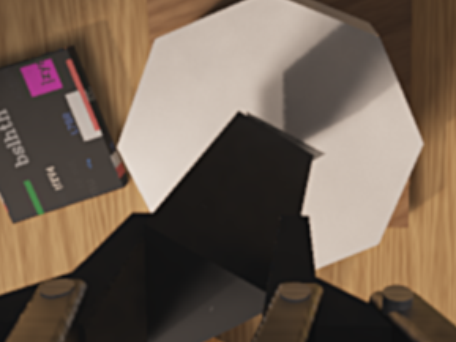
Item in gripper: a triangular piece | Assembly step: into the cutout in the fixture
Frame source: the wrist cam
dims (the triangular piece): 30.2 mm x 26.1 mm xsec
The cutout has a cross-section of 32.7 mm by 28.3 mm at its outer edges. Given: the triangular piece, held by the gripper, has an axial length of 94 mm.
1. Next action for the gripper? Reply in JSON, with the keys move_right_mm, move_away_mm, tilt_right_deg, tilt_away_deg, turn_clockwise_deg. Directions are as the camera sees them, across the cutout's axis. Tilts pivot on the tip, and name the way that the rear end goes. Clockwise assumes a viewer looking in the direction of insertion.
{"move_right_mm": 3.6, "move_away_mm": 2.9, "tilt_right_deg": 2, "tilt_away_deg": 0, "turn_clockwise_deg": -2}
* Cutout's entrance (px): (274, 154)
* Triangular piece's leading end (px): (263, 153)
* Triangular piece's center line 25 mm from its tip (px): (251, 177)
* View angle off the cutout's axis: 19 deg
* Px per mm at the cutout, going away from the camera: 2.6
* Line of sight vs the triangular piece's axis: 19 deg
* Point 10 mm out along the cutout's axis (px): (271, 163)
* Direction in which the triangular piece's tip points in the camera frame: [0.01, -0.18, 0.98]
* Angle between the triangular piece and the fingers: 2 deg
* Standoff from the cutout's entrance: 11 mm
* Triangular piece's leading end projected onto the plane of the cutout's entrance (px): (266, 144)
